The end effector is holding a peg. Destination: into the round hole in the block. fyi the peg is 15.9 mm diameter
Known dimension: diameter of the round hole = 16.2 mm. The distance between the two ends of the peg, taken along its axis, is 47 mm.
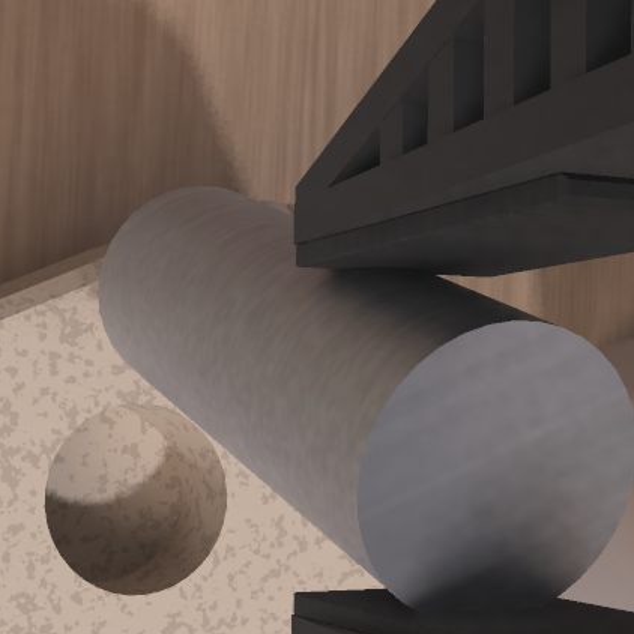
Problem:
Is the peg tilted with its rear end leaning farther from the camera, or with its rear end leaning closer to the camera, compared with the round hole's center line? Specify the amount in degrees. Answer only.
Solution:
closer, 3 deg

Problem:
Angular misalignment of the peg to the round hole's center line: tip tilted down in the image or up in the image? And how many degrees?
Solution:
up, 16 deg

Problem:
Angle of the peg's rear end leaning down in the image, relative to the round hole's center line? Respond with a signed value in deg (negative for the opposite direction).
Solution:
+16

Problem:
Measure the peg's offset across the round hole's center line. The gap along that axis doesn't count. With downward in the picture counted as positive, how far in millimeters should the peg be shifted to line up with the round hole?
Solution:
+17 mm

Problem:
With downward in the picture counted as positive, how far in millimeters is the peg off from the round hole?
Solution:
-17 mm

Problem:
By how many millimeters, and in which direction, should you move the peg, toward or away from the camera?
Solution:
1 mm toward the camera

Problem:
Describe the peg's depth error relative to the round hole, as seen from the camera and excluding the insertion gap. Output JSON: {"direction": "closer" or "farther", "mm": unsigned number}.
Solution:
{"direction": "farther", "mm": 1}

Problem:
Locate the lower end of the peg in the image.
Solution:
x=198, y=289

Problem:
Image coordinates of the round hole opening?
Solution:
x=138, y=499

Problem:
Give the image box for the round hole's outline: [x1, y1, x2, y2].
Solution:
[44, 402, 226, 595]

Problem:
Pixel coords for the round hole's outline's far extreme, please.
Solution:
x=226, y=494

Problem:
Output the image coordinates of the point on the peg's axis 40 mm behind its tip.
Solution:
x=437, y=437

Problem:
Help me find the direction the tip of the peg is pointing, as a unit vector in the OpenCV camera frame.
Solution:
[-0.39, -0.28, 0.88]

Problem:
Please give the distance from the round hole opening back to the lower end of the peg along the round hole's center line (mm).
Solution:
12 mm

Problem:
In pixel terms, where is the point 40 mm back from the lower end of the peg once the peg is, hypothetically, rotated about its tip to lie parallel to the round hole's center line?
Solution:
x=485, y=235
